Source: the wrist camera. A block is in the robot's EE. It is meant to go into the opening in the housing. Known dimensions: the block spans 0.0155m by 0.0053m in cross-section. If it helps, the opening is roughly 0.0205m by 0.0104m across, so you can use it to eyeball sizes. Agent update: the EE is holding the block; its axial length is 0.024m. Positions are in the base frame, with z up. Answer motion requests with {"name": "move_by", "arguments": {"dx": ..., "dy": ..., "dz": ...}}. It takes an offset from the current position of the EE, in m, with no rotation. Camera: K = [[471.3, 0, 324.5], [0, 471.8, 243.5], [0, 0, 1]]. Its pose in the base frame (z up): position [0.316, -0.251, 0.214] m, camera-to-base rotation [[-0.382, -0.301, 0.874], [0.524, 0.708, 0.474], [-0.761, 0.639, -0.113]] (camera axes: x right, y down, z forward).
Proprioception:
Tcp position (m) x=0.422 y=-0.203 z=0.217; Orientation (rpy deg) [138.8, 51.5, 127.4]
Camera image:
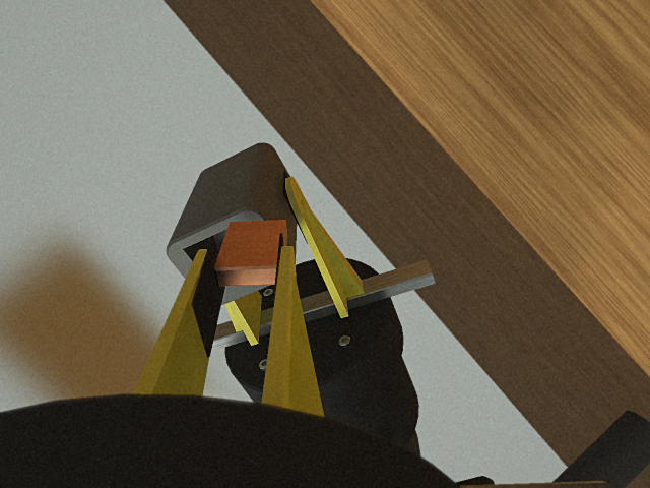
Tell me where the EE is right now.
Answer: x=0.422 y=-0.203 z=0.217
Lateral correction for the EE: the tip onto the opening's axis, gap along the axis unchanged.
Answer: {"name": "move_by", "arguments": {"dx": 0.006, "dy": 0.002, "dz": 0.014}}
